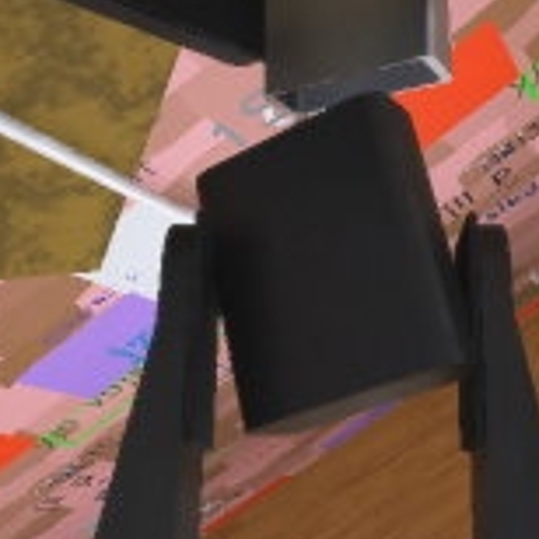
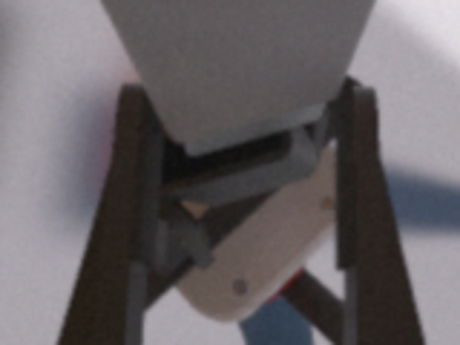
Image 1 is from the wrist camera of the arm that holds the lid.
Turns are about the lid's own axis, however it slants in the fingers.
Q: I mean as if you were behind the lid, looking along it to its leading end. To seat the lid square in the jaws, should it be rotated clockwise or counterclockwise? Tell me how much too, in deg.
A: clockwise, 28°
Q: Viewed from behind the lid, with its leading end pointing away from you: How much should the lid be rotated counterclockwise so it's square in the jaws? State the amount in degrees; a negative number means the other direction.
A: -28
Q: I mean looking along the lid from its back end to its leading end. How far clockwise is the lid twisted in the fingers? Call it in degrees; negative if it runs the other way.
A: -28
